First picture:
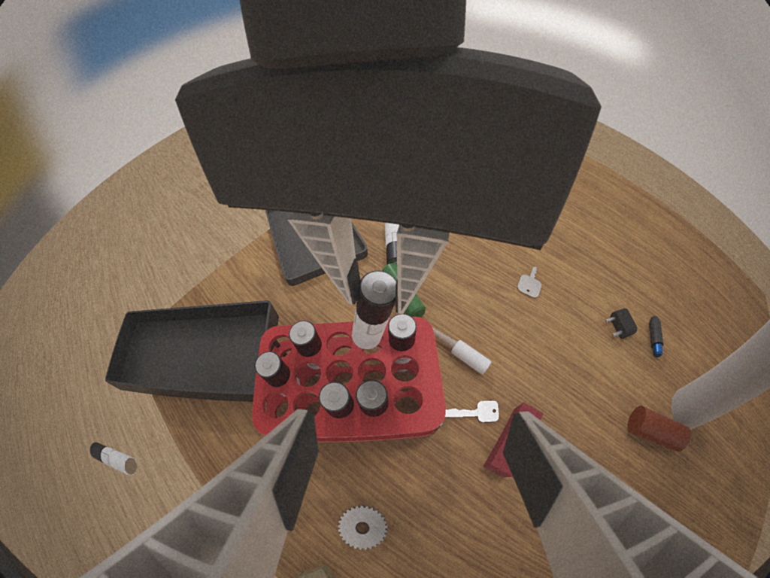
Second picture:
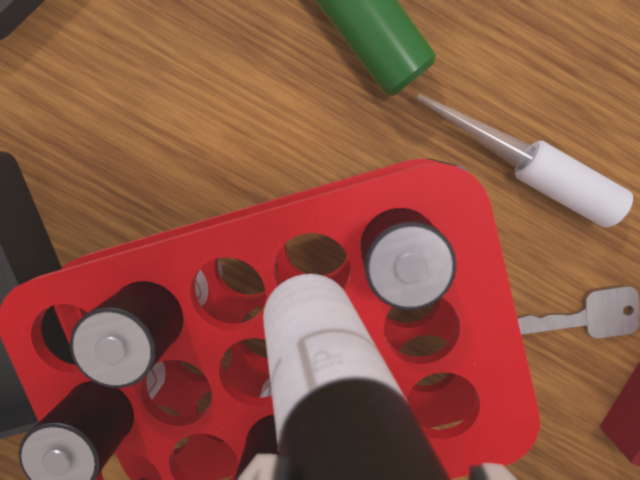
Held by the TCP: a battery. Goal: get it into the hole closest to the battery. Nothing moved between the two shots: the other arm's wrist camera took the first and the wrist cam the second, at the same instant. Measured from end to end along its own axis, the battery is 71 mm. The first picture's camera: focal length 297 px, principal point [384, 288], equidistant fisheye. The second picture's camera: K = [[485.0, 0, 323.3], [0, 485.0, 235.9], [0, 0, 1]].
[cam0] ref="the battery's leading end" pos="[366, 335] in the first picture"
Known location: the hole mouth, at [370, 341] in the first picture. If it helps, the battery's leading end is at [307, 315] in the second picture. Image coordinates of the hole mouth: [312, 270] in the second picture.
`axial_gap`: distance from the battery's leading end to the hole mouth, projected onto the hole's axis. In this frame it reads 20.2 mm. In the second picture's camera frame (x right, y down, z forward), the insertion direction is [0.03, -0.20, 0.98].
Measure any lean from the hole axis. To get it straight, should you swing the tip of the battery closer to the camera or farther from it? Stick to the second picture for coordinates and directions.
farther
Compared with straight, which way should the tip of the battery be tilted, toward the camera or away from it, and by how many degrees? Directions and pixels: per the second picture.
Away from the camera, 2°
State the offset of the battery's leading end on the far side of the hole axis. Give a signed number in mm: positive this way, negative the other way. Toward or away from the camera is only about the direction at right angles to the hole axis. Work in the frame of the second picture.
5
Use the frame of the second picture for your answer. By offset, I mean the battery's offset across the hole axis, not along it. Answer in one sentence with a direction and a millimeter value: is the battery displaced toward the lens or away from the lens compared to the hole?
It is displaced 5 mm away from the lens.
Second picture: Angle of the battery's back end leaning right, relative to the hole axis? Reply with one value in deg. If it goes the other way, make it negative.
12
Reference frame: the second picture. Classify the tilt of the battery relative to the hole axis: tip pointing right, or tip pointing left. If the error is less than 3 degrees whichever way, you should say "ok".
Left
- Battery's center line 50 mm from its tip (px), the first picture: [374, 304]
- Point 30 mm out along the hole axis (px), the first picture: [367, 322]
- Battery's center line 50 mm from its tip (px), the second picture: [355, 462]
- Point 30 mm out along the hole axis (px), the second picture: [304, 308]
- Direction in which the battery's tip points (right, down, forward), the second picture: [-0.17, -0.26, 0.95]
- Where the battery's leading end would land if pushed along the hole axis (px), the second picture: [312, 289]
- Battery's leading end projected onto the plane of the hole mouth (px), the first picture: [368, 347]
